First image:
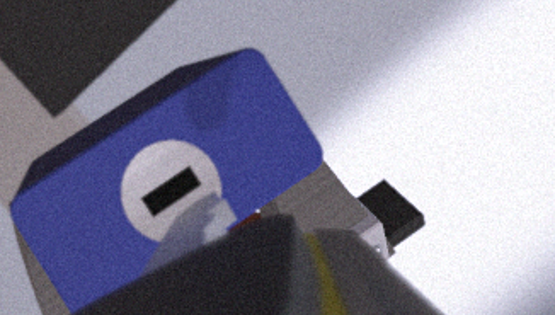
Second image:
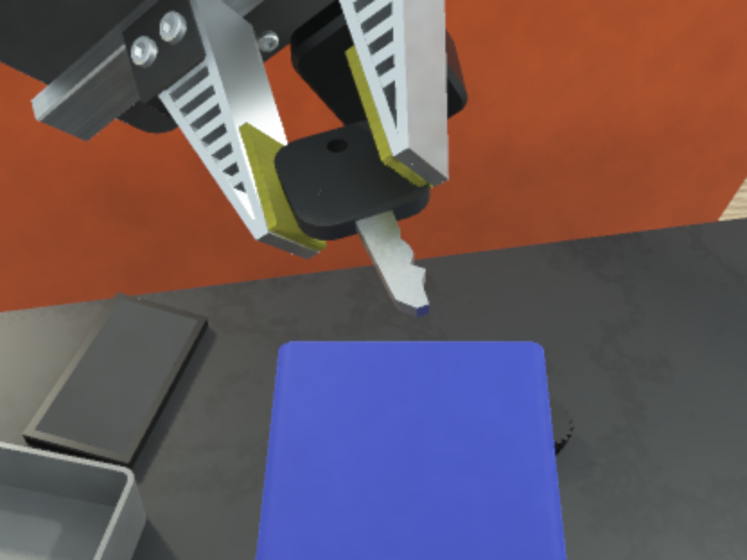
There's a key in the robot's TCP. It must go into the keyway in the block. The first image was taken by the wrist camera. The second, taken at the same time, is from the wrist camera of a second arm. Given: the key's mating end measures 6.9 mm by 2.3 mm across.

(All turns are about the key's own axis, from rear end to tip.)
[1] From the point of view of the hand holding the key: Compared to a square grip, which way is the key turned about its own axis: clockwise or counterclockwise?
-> counterclockwise
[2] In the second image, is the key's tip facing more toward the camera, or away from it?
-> toward
